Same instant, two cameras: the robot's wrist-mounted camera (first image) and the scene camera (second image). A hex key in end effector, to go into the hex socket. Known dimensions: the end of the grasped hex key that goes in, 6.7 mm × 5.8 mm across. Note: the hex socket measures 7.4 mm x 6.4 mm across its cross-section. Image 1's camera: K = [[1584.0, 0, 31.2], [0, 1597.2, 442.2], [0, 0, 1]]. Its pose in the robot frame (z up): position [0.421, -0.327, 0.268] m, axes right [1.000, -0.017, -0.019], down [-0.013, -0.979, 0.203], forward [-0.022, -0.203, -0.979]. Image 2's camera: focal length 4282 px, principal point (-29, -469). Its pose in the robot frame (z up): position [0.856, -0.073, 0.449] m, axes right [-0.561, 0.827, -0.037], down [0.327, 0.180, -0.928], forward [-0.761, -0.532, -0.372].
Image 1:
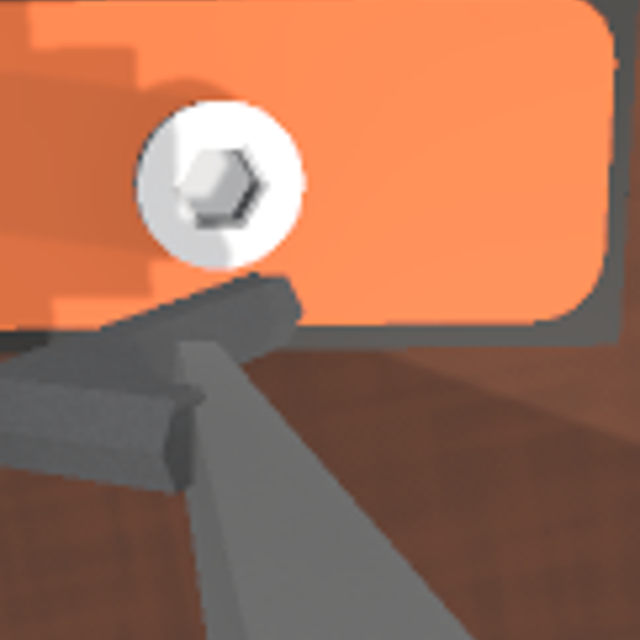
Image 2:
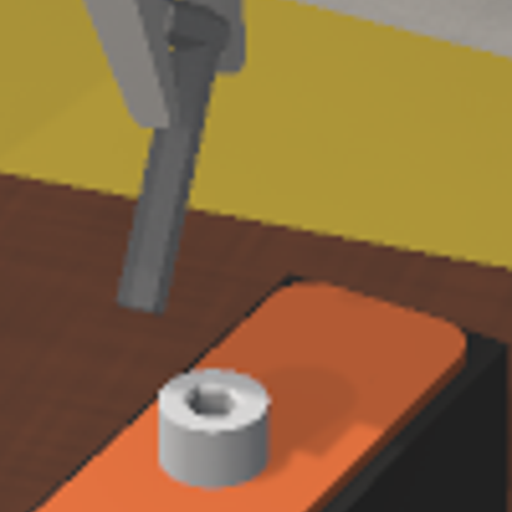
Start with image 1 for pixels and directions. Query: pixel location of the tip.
(270, 307)
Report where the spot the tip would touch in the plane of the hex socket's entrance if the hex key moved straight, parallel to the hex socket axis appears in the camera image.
(252, 290)
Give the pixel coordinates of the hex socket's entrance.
(220, 185)
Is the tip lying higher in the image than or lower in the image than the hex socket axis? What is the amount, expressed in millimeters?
9.4 mm lower
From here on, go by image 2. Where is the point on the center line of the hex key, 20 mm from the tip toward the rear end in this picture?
(171, 164)
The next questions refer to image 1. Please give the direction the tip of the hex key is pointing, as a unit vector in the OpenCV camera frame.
[0.56, -0.24, 0.79]
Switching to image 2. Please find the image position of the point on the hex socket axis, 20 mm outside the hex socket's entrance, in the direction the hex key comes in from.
(210, 272)
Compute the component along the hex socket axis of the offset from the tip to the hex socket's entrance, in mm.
12.8
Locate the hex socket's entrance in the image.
(212, 400)
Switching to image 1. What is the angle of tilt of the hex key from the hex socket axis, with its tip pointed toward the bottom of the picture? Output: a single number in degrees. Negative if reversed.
-5
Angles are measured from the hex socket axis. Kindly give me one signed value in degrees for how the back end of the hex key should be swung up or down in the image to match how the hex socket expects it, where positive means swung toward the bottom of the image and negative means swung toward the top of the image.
-5°
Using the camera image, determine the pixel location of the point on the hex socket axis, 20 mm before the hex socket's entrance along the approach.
(245, 197)
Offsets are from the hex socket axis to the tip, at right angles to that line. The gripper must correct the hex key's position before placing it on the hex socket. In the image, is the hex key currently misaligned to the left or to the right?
To the right
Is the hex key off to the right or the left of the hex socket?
It's off to the right.
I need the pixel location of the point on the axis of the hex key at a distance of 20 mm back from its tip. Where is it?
(150, 356)
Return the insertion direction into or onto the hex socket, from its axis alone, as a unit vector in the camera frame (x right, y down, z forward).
[0.02, -0.20, 0.98]
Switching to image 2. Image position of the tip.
(139, 310)
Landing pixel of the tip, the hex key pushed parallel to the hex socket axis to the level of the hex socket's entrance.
(141, 390)
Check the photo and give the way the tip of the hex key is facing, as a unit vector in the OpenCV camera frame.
[-0.22, 0.96, -0.15]
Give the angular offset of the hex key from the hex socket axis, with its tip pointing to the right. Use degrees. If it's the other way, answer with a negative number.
-14
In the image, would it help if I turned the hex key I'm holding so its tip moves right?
Yes
